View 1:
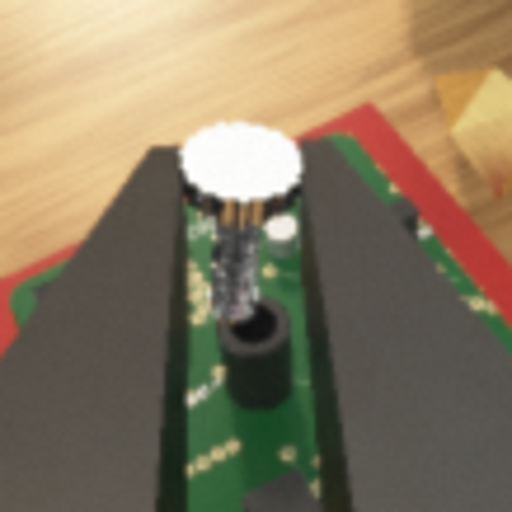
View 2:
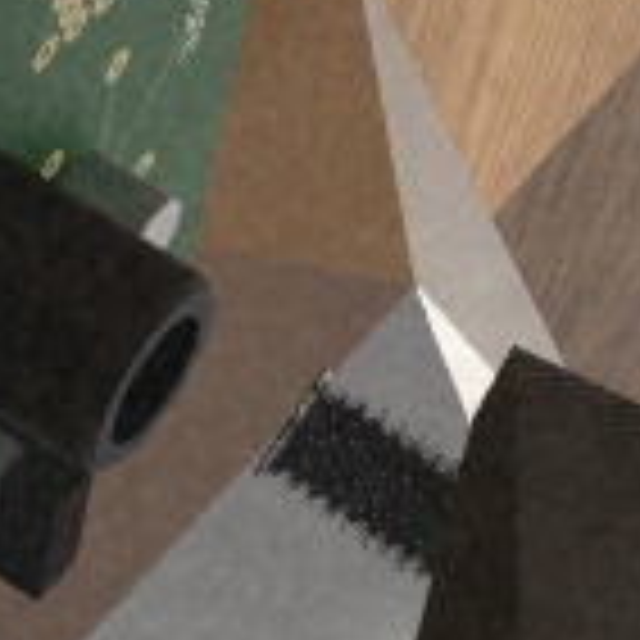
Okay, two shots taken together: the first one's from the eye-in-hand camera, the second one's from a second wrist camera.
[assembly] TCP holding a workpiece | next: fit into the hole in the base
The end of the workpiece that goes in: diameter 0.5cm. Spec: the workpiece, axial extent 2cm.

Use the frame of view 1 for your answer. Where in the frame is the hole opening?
[253, 323]
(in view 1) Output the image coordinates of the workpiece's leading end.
[231, 308]
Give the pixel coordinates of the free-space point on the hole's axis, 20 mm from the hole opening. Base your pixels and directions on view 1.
[241, 216]
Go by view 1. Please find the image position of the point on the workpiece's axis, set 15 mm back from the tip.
[239, 202]
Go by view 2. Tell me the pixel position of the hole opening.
[155, 380]
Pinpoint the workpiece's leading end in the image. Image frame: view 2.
[288, 420]
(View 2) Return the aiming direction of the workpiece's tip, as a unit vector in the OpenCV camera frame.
[-0.83, -0.55, -0.06]
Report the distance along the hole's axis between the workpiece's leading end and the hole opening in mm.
5.6 mm
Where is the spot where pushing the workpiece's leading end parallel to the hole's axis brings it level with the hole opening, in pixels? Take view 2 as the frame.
[161, 341]
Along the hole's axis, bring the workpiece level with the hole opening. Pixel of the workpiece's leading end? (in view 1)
[235, 335]
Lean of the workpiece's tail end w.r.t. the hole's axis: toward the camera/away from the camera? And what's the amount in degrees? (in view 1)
11° away
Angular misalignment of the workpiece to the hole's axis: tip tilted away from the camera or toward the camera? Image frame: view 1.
Toward
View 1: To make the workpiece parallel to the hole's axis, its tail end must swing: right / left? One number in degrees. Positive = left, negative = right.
8
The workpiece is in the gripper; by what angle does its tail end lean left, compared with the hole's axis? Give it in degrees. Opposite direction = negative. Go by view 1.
-8
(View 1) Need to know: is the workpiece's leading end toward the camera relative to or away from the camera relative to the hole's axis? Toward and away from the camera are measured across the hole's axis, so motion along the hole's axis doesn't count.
Toward
